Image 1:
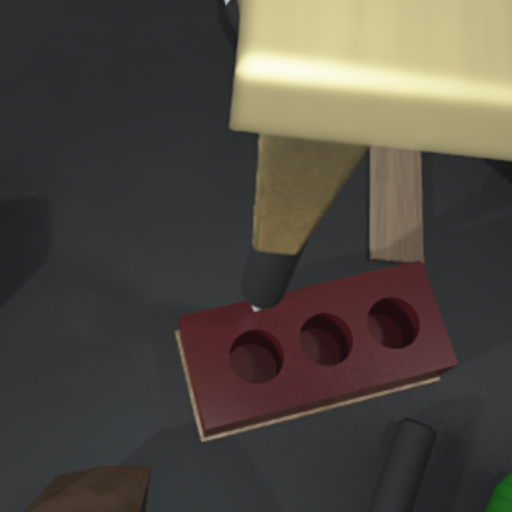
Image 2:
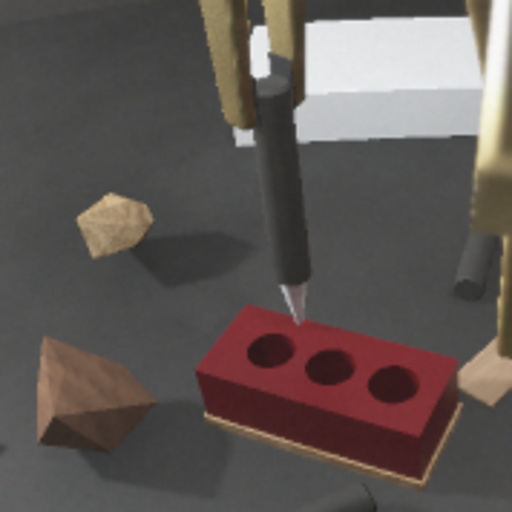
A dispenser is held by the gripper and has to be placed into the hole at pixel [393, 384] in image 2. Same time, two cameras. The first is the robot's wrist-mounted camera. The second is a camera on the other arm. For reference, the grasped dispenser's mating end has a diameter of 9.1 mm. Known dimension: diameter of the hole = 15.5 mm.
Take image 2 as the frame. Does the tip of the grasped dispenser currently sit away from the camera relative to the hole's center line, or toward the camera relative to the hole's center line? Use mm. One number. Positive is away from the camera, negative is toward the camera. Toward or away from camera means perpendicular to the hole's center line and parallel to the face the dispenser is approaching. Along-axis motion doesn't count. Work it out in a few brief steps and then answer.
Image 2: tip at x=299, y=322, hole at x=393, y=384
Image 1: tip at x=256, y=308, hole at x=393, y=322
Let g be the gap along the axis, d the offset away from image 2's camera, and s the offset to the right in image 2
s ≈ -26.1 mm
In image 2 it looks 21.2 mm out along the axis: 0.69 g + 0.72 d + 0.05 s = 21.2
In image 1 it looks -29.5 mm across the axis (down is positive): -1.0 d - 0.03 s = -29.5
Solving: g = 1.0 mm, d = 30.3 mm
Final answer: 30.3
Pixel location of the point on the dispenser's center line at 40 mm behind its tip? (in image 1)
x=272, y=261
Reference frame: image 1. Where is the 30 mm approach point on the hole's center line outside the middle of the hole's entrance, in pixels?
x=424, y=292
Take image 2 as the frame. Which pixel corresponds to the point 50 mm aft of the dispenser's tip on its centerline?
x=281, y=188
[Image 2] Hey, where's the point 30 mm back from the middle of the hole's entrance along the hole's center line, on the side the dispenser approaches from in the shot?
x=388, y=306
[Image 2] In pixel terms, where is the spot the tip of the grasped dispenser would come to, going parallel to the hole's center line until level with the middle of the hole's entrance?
x=300, y=325
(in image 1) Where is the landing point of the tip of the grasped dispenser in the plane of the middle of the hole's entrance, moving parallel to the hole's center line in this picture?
x=255, y=309
